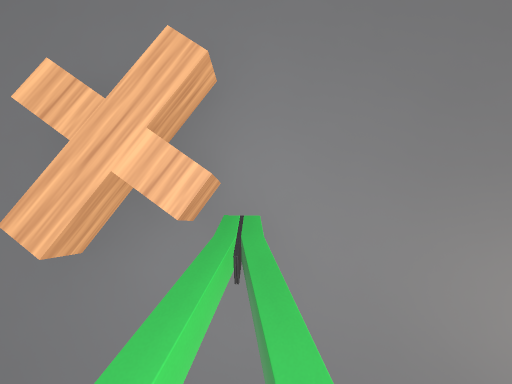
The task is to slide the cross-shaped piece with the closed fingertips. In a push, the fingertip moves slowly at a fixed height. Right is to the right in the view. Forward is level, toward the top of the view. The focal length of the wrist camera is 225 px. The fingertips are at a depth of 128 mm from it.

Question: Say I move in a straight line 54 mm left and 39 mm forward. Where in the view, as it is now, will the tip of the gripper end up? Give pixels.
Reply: [152, 161]

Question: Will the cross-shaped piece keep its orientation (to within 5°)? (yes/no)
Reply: yes
